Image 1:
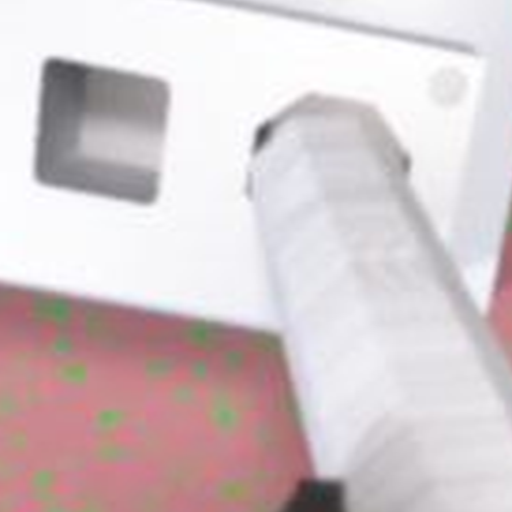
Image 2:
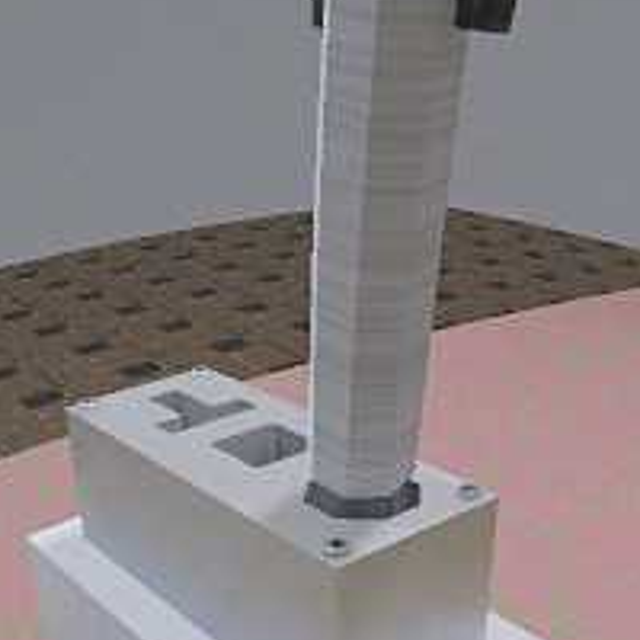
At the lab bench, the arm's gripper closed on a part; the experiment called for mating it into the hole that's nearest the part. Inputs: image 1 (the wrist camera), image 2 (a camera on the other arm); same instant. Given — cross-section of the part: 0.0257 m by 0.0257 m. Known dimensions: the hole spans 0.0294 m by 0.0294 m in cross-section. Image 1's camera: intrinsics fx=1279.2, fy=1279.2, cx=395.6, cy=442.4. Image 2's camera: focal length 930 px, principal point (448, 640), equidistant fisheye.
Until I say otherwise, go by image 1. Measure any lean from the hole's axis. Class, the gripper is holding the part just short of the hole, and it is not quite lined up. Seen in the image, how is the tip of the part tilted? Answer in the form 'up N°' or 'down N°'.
up 11°
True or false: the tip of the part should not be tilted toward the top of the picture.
True
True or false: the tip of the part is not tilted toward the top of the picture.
False
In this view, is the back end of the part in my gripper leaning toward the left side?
No
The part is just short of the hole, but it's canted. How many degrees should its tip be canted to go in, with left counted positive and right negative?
-11°
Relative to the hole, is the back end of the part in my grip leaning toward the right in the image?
Yes
